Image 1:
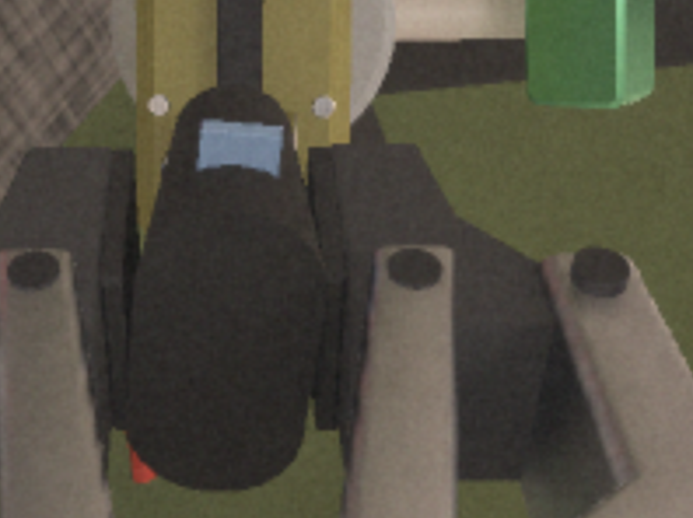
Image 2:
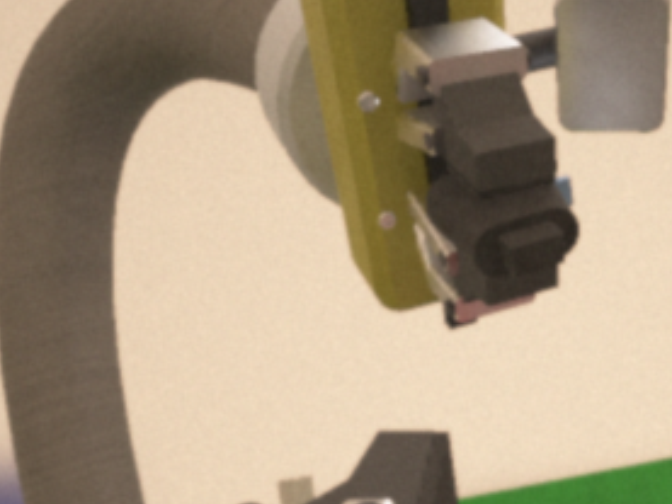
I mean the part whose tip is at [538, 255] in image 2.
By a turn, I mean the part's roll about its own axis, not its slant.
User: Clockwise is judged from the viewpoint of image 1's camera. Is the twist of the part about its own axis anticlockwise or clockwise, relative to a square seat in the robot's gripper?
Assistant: Clockwise

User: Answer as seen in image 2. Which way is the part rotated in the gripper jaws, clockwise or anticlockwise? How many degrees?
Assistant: 6 deg anticlockwise

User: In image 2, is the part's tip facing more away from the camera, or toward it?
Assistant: Toward
